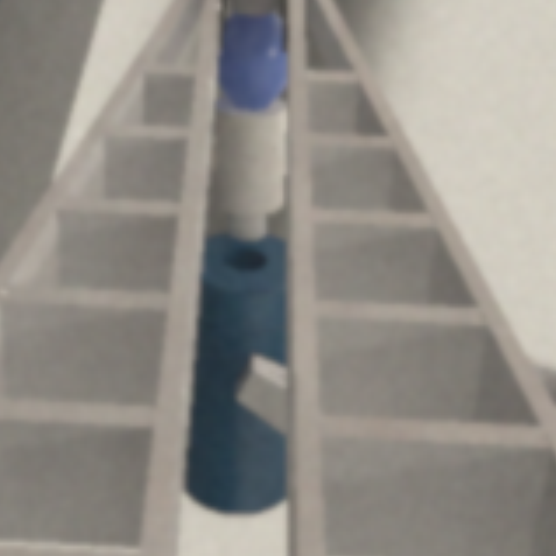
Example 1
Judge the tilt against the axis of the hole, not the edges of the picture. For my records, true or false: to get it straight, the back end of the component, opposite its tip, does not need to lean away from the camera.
True
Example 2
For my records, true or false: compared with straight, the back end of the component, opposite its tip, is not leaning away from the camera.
False
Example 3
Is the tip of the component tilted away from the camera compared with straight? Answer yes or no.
no
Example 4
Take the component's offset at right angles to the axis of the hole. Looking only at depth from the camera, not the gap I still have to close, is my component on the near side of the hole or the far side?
It's on the far side.
